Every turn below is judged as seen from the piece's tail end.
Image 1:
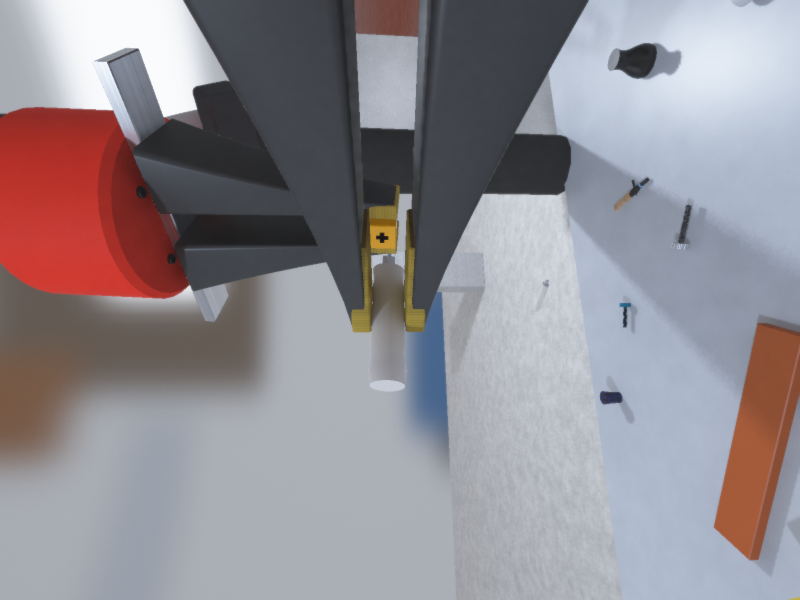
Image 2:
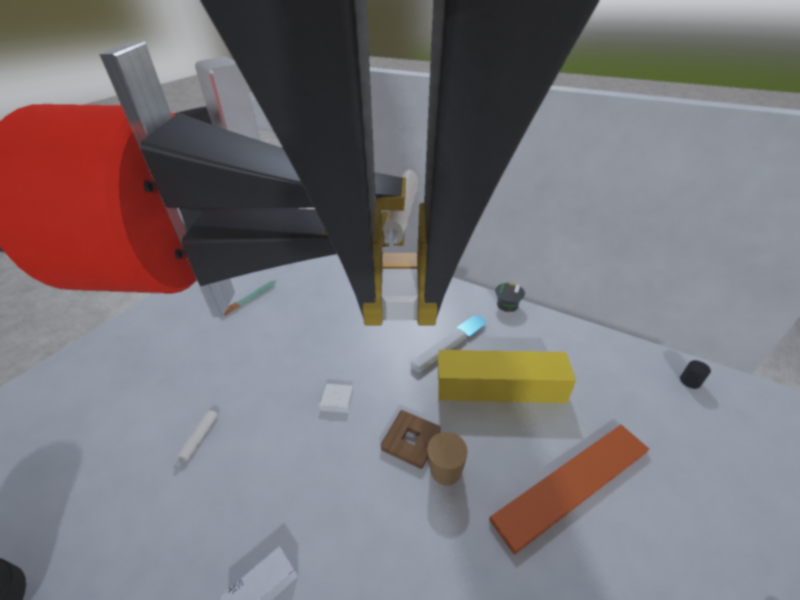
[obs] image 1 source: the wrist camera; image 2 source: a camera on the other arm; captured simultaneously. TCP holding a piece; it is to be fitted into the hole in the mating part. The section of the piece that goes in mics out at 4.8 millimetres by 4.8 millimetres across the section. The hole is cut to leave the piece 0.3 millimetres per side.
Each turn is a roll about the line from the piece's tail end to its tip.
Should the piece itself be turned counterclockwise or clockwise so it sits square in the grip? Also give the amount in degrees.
8 deg counterclockwise
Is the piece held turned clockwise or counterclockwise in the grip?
clockwise
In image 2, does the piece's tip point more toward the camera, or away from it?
toward
